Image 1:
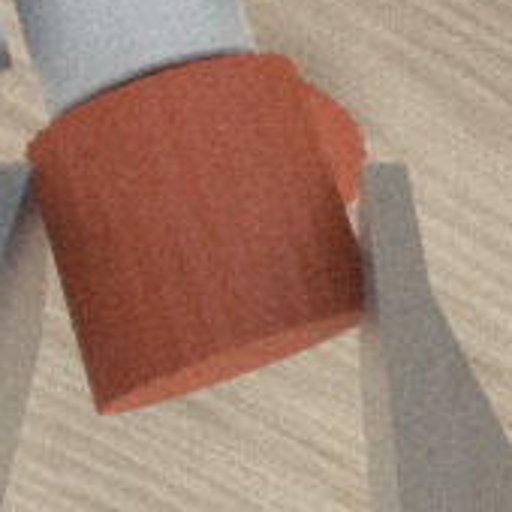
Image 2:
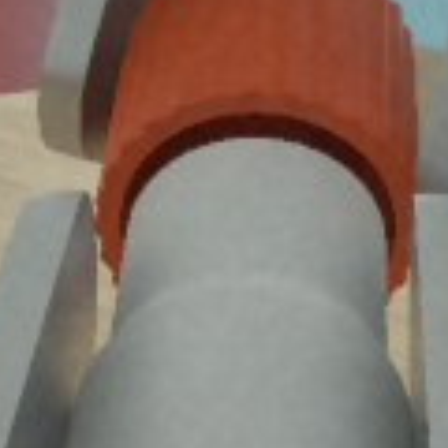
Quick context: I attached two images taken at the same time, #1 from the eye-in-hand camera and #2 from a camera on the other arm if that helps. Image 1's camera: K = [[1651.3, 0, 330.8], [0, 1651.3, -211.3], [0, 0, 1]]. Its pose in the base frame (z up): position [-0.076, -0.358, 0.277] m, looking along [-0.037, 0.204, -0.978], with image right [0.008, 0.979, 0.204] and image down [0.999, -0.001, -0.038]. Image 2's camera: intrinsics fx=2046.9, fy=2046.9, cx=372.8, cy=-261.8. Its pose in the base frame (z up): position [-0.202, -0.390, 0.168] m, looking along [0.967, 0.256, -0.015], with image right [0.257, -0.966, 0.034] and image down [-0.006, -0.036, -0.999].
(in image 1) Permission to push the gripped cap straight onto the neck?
Yes. It's lined up and straight, so slide it straight on.
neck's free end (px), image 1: (157, 97)
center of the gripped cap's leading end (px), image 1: (161, 109)
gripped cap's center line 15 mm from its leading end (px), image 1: (213, 273)
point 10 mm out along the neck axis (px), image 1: (191, 203)
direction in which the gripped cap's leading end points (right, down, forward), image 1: [-0.34, -0.86, 0.37]
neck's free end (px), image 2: (256, 241)
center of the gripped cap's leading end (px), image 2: (257, 227)
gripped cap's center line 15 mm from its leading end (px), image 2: (266, 113)
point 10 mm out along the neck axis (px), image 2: (262, 161)
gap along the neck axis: 1 mm
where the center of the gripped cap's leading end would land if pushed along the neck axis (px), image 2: (257, 238)
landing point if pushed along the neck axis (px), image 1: (157, 96)
